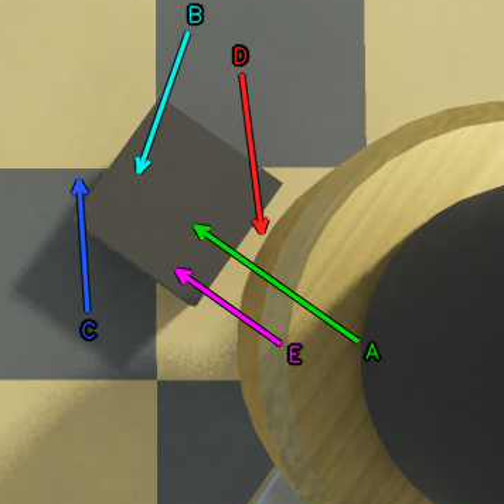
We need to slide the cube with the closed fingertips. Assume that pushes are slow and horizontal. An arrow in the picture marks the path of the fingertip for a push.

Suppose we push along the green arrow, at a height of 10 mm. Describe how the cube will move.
It slides along with almost no turn.
